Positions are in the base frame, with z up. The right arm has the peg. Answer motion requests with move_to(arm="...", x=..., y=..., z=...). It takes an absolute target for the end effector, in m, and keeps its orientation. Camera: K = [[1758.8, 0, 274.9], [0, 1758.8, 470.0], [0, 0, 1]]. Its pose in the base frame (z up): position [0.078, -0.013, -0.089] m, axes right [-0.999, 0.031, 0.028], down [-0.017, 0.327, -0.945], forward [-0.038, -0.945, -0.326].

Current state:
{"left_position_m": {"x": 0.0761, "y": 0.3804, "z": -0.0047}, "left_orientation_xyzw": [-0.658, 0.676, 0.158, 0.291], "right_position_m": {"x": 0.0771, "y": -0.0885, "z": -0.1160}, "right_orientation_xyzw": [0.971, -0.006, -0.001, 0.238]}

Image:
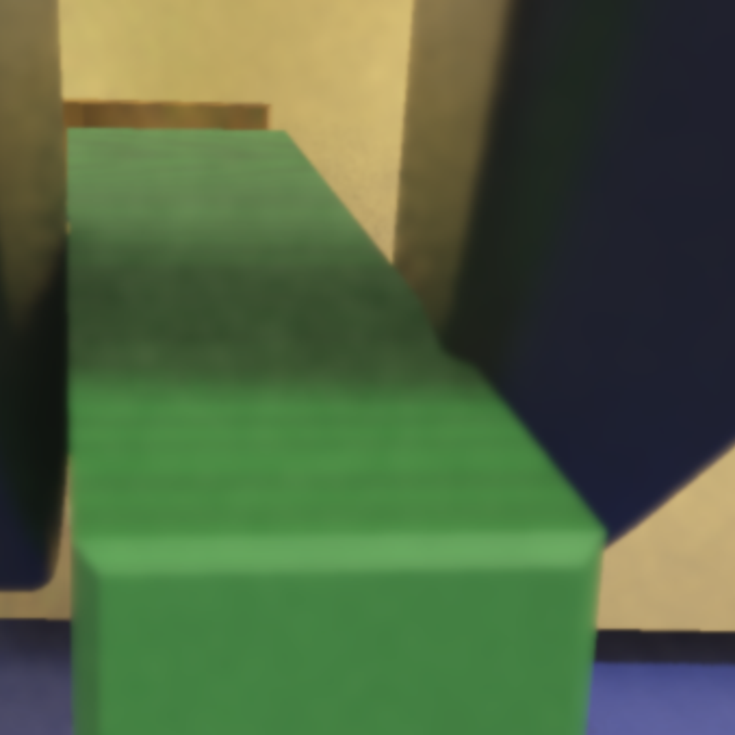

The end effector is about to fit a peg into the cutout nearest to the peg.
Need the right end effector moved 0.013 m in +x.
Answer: move_to(arm="right", x=0.0901, y=-0.0885, z=-0.1160)
